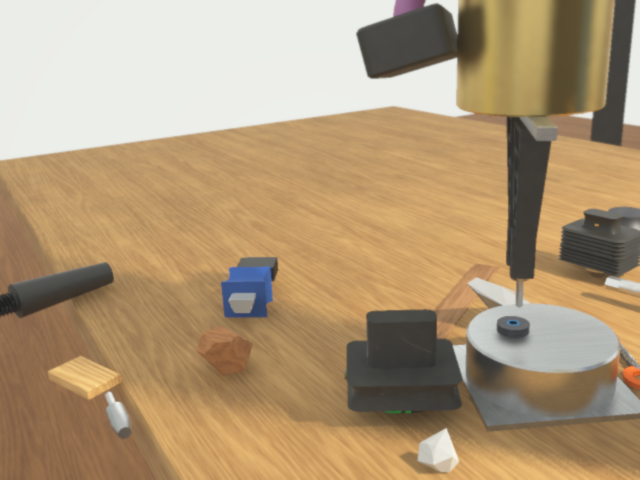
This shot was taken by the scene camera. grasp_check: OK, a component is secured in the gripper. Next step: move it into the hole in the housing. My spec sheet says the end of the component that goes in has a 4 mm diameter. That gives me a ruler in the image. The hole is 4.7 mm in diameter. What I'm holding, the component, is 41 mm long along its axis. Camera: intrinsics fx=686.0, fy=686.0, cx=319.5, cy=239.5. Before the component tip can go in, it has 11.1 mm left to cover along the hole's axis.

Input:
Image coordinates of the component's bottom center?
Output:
[519, 306]
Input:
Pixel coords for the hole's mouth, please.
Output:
[513, 322]
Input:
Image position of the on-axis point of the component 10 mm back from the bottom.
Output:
[519, 290]
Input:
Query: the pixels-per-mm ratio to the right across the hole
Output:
1.9
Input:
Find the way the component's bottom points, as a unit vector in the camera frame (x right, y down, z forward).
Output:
[0.10, 0.90, 0.43]
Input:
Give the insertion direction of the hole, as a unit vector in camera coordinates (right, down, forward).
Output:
[0.05, 0.94, 0.33]
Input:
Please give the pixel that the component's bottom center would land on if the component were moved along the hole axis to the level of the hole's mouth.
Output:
[518, 324]
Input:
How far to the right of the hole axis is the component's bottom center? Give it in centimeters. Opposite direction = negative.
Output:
+0.3
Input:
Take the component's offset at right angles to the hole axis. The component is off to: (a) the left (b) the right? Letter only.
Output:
b
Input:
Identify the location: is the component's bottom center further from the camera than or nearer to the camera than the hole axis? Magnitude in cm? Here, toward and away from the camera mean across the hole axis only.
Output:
Nearer, 0.2 cm
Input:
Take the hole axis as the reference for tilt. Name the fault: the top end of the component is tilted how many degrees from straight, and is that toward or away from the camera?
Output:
7 degrees toward the camera
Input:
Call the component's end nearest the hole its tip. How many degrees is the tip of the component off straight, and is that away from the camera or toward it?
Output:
7°, away from the camera
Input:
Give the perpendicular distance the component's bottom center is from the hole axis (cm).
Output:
0.3 cm
